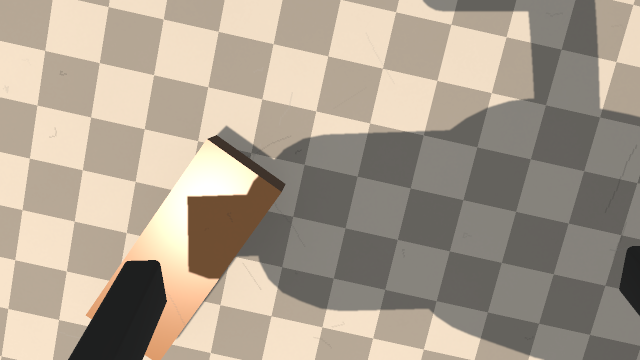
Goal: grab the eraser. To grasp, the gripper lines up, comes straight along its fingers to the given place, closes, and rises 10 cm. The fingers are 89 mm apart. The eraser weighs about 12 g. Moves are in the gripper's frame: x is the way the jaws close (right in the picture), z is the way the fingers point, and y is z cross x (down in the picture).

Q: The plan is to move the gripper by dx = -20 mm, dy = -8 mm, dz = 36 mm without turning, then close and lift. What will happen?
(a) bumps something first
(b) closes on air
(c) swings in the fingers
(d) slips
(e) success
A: d

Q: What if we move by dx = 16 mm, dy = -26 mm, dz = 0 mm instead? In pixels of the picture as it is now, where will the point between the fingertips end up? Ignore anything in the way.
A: [482, 144]

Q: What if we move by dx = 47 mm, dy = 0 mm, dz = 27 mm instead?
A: [580, 204]

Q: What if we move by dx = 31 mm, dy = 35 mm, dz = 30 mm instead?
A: [497, 320]

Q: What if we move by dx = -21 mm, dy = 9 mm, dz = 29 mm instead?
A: [295, 241]
